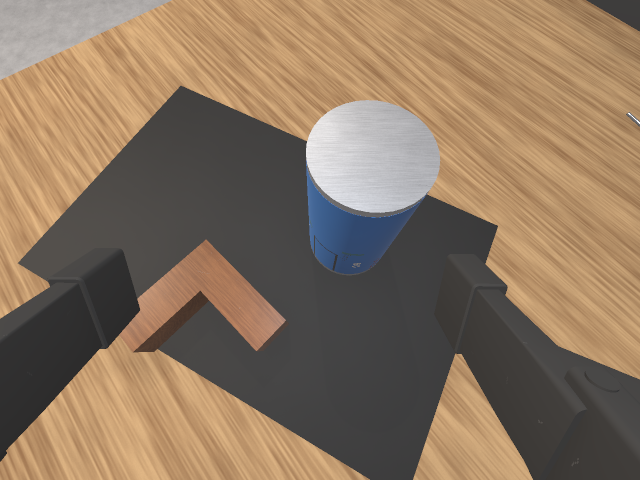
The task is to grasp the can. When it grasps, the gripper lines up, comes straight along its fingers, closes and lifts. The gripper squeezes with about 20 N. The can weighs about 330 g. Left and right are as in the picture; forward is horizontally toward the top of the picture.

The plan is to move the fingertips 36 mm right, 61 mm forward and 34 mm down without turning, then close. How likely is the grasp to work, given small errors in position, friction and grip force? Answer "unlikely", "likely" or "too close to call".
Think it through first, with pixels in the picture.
Open fingertips: [266, 179] and [465, 183]
Their height above the table: 110 mm
Way in: clear.
The fingers overlap it by 25 mm from their tips.
Width at the pads: 65 mm
Once gripped, the pads press on it head-on.
Weight: about 330 g
Center of mass: [356, 207]
The pads can hold that.
Answer: likely

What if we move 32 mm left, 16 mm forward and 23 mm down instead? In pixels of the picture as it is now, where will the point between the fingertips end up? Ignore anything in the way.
[219, 256]

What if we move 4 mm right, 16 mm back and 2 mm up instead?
[298, 333]

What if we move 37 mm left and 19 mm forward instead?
[187, 231]

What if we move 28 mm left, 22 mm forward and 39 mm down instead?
[239, 255]
